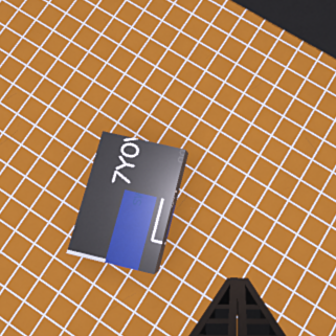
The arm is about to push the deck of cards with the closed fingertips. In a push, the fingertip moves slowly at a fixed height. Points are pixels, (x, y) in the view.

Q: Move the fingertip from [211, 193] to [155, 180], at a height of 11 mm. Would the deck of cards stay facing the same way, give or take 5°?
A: No.
